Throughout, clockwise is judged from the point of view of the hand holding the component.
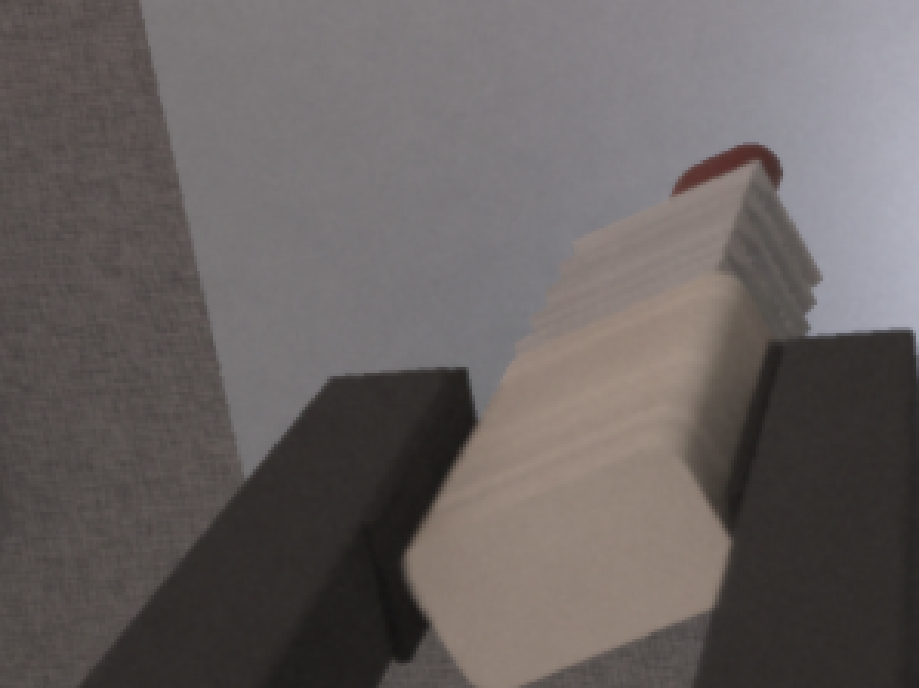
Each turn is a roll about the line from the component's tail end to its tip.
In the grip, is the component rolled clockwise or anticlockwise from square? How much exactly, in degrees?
Anticlockwise, 19°
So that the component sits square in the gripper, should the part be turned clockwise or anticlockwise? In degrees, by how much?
Clockwise, 19°
